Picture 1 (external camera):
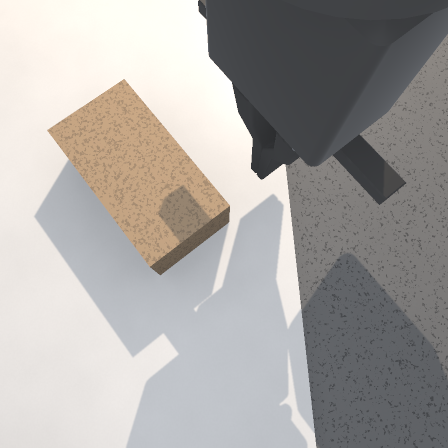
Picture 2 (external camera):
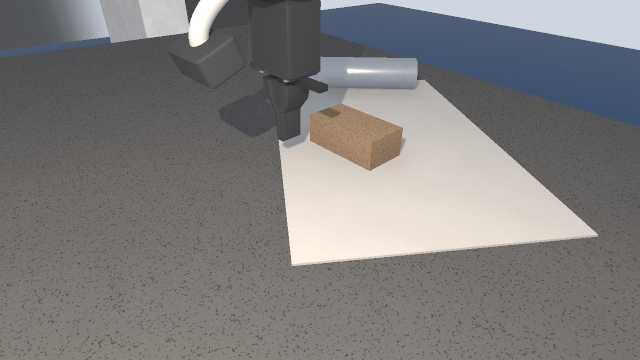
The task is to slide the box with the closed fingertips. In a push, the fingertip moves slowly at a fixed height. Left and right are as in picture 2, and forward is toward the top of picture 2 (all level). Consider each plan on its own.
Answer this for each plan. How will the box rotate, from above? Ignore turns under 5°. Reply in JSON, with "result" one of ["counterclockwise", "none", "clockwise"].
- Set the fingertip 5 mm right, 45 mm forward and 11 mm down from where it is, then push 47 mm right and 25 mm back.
{"result": "none"}
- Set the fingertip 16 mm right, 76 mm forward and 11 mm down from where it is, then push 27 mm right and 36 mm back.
{"result": "none"}
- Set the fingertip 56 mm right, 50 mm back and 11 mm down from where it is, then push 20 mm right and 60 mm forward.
{"result": "counterclockwise"}
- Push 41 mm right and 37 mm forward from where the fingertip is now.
{"result": "clockwise"}
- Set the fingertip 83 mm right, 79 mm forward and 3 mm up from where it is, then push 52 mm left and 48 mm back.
{"result": "counterclockwise"}
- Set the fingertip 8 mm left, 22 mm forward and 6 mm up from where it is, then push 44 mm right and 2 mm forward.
{"result": "clockwise"}
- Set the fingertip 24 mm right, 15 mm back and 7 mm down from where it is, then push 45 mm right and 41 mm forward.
{"result": "clockwise"}
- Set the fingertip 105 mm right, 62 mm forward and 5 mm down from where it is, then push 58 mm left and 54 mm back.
{"result": "counterclockwise"}
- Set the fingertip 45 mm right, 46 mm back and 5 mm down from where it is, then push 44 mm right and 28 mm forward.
{"result": "counterclockwise"}
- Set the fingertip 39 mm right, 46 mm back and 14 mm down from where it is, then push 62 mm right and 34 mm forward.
{"result": "counterclockwise"}
